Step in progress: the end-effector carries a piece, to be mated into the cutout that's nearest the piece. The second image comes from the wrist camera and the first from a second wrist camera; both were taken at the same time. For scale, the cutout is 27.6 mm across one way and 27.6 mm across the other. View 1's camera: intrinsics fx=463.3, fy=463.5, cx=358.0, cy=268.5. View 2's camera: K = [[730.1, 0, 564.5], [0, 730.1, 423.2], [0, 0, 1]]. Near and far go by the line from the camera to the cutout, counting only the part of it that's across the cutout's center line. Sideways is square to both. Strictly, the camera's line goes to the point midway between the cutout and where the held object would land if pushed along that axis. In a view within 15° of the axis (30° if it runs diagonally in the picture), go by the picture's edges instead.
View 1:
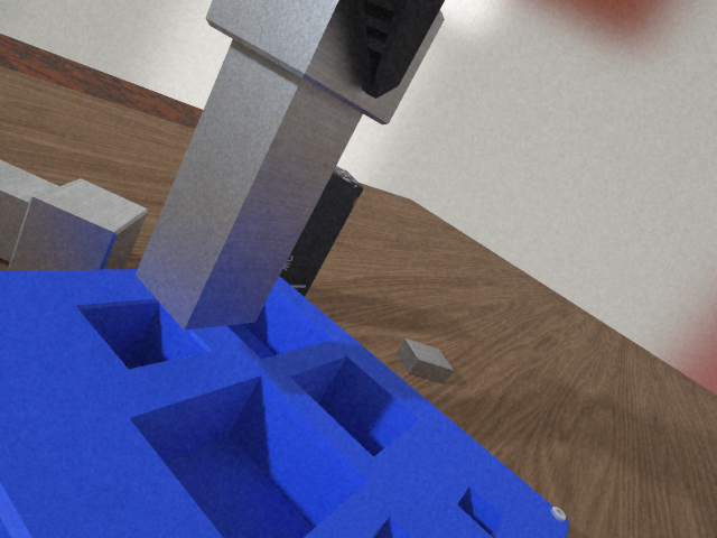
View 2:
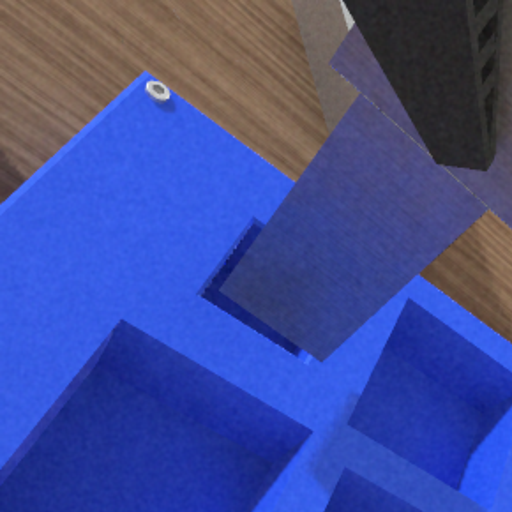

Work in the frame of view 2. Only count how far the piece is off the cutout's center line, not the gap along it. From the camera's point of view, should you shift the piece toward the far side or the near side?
The far side
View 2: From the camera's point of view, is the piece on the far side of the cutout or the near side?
The near side
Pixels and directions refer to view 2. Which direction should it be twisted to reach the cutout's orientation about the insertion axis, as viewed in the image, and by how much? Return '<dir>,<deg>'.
counterclockwise,3
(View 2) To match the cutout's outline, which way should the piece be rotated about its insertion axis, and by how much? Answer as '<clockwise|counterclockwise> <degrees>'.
counterclockwise 3
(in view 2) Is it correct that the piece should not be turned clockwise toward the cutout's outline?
Yes
